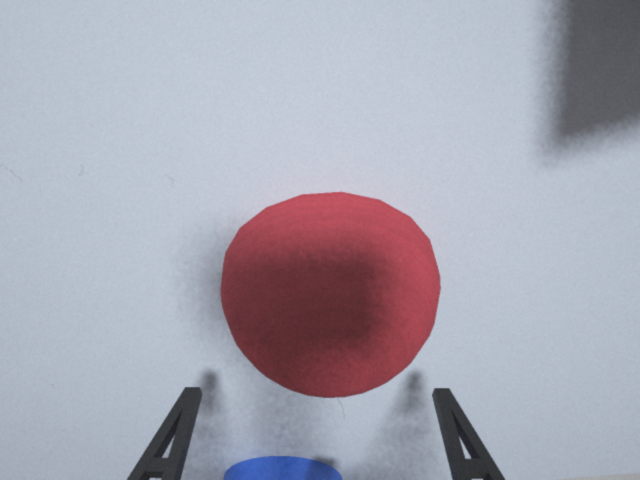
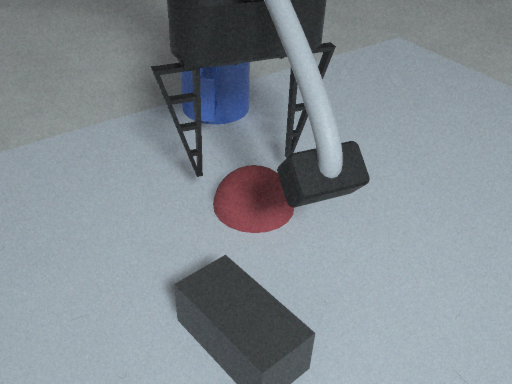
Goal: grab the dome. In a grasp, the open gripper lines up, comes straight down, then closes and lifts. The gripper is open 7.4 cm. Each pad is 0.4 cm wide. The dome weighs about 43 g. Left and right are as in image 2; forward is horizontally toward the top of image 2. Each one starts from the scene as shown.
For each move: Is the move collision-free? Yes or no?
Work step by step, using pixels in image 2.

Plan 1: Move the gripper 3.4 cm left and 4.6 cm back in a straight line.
Path of the gripper's tip: (245, 165) to (198, 199)
Height above the table: 1.9 cm to 1.9 cm
After 2.4 cm, a finger hits the dome at (270, 170).
Answer: No

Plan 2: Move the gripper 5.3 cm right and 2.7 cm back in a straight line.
Path of the gripper's tip: (245, 165) to (312, 187)
Height above the table: 1.9 cm to 1.9 cm
After 1.8 cm, a finger hits the dome at (222, 182).
Answer: No
